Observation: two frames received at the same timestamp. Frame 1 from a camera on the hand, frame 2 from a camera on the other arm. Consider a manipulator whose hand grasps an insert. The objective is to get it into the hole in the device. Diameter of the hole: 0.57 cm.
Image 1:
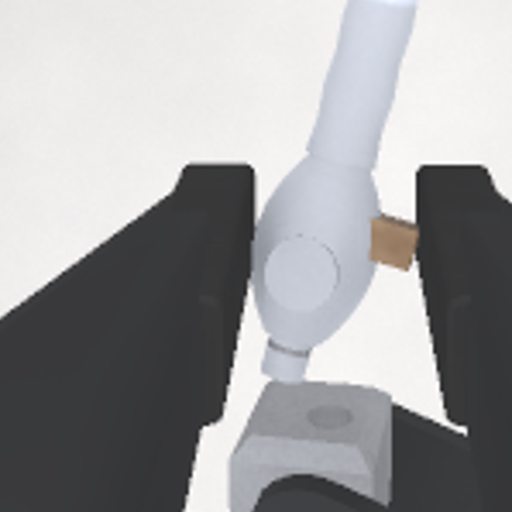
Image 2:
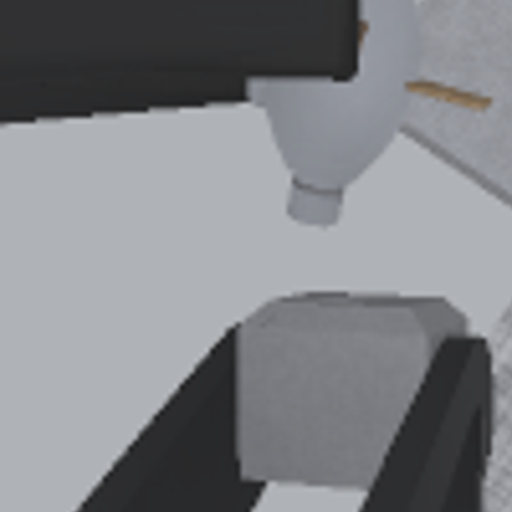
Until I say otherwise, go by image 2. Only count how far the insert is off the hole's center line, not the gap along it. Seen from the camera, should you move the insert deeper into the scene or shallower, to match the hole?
Shallower

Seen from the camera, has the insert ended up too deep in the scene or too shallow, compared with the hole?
Too deep

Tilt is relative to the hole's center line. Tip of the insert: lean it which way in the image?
Right

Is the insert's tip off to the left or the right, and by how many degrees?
The left, 9°

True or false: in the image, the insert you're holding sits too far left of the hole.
True

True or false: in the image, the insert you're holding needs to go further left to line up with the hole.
False

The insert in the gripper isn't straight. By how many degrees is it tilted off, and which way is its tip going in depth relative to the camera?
17°, tip away from the camera
